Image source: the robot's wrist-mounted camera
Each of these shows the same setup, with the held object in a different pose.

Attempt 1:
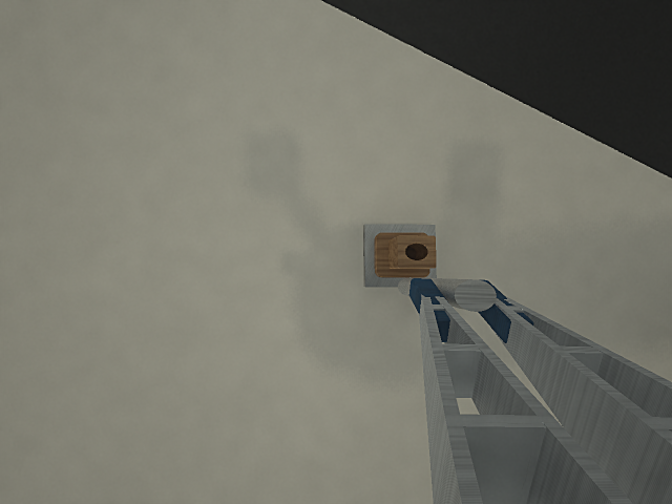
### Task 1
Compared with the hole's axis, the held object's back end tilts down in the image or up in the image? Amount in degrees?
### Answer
0 deg
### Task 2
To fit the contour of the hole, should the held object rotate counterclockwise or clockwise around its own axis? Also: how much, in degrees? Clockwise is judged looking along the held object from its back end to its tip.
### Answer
counterclockwise, 1 deg
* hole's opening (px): (416, 251)
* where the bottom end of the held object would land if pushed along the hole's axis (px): (399, 285)
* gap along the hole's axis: 26.4 mm

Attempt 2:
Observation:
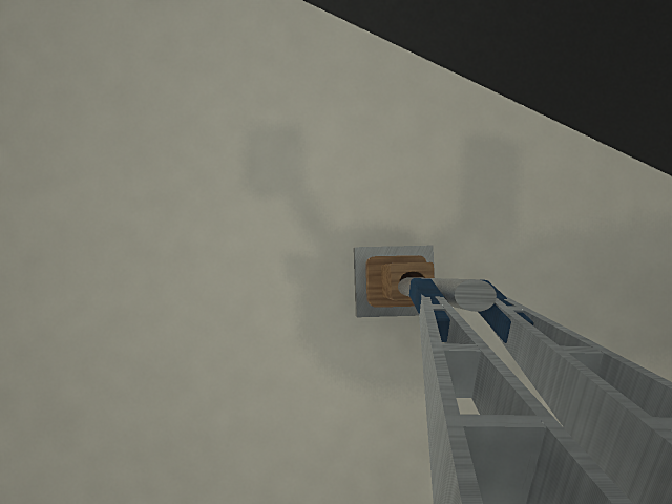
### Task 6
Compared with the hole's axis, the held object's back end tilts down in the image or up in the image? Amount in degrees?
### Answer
0 deg
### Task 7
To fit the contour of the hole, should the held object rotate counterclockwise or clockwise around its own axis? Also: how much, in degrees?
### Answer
counterclockwise, 3 deg
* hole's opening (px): (412, 281)
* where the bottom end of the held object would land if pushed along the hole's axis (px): (410, 286)
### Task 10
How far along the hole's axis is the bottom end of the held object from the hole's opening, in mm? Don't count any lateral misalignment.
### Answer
Can't tell exactly when looking along the axis: roughly 0 to 19 mm. A side view would help.

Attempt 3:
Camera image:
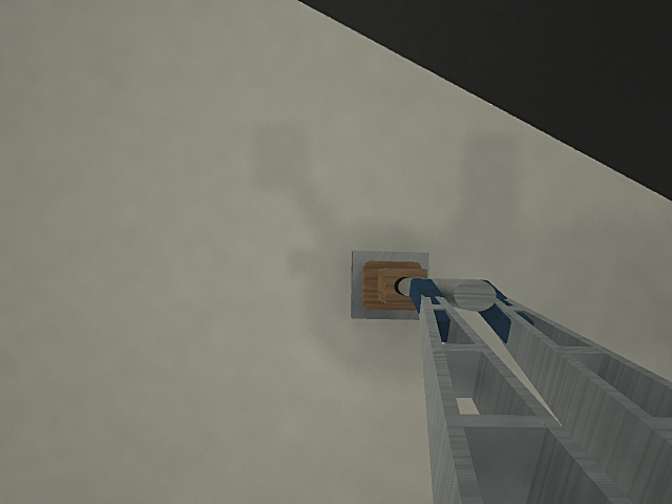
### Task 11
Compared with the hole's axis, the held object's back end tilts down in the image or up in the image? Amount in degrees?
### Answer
0 deg
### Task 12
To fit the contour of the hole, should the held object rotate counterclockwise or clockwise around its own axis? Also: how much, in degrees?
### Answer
0 deg
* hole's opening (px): (406, 286)
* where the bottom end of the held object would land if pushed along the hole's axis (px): (406, 286)
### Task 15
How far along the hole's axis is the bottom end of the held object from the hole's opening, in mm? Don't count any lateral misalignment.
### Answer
Can't tell exactly when looking along the axis: roughly 5 to 29 mm. A side view would help.

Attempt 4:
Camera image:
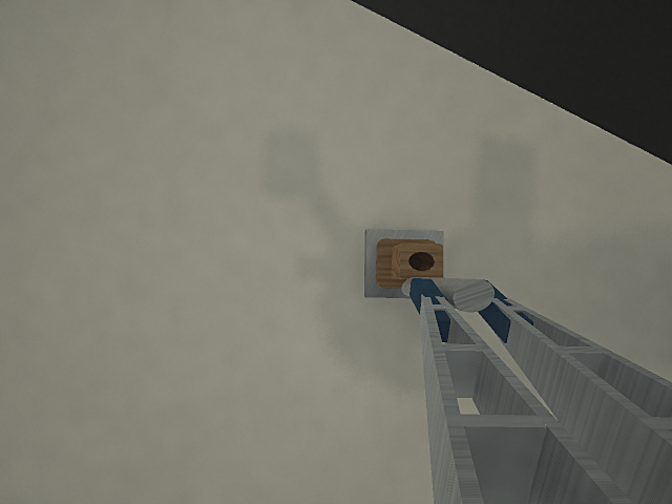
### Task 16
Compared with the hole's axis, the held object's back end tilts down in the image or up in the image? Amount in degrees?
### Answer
0 deg
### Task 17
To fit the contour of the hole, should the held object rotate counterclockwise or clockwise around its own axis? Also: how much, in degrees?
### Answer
clockwise, 20 deg
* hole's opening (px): (421, 261)
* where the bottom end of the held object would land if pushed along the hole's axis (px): (412, 286)
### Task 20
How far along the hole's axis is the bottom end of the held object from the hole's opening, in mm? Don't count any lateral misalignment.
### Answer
Can't tell exactly when looking along the axis: roughly 0 to 23 mm. A side view would help.

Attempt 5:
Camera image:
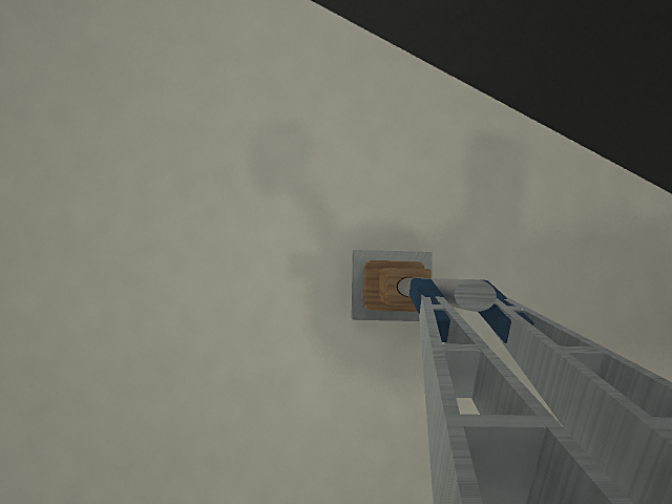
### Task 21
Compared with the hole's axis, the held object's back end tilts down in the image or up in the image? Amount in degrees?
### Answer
0 deg
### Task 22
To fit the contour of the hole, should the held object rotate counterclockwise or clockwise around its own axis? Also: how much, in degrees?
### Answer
0 deg
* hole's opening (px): (409, 286)
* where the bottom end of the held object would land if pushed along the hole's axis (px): (409, 286)
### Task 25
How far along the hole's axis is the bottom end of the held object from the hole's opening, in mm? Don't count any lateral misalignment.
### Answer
Can't tell exactly when looking along the axis: roughly 0 to 20 mm. A side view would help.

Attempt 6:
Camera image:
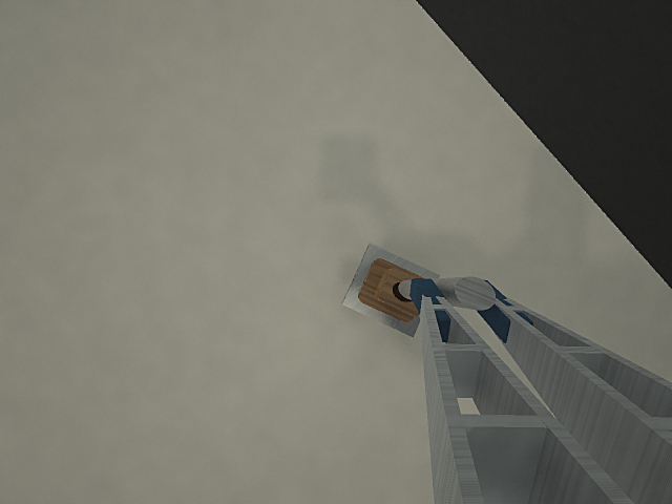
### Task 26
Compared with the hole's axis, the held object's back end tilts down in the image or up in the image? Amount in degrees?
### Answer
0 deg
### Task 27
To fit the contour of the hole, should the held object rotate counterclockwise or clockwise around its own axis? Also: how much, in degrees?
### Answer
clockwise, 3 deg
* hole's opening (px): (404, 292)
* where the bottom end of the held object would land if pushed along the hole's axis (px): (407, 289)
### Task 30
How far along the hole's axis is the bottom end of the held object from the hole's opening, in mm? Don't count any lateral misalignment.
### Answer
Can't tell exactly when looking along the axis: roughly 5 to 28 mm. A side view would help.

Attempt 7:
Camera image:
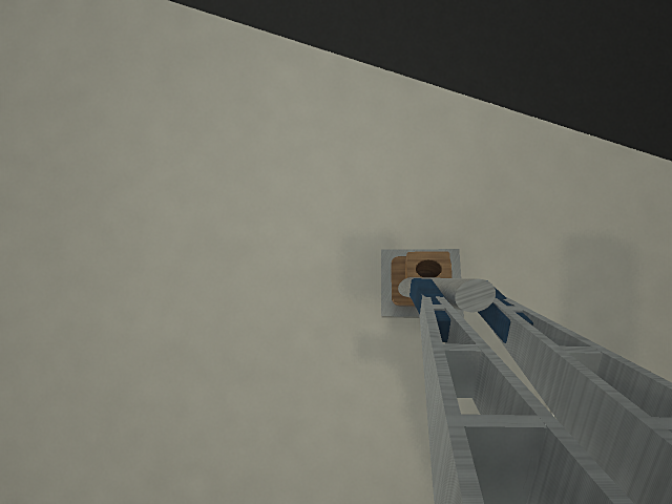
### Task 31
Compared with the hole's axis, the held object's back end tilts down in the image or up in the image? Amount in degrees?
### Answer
down, 13 deg
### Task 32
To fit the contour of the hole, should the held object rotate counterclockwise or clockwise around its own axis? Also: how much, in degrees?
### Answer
clockwise, 20 deg
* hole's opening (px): (428, 269)
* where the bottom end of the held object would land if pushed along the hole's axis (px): (409, 288)
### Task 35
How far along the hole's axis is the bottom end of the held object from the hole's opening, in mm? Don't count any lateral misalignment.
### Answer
Can't tell exactly when looking along the axis: roughly 1 to 25 mm. A side view would help.

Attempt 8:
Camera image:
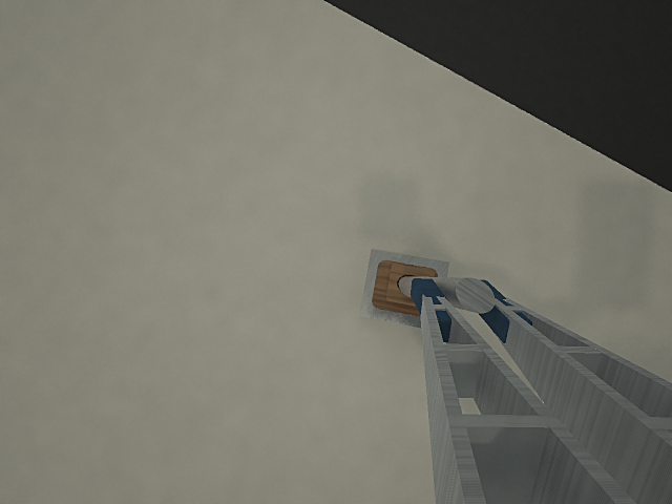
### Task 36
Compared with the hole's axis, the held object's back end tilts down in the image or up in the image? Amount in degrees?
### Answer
down, 6 deg
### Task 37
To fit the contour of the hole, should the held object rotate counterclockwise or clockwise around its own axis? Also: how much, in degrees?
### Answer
counterclockwise, 22 deg
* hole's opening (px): (410, 284)
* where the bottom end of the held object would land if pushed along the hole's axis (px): (409, 287)
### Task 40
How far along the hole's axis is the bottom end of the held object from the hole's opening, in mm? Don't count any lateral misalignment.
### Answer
Can't tell exactly when looking along the axis: roughly 0 to 23 mm. A side view would help.
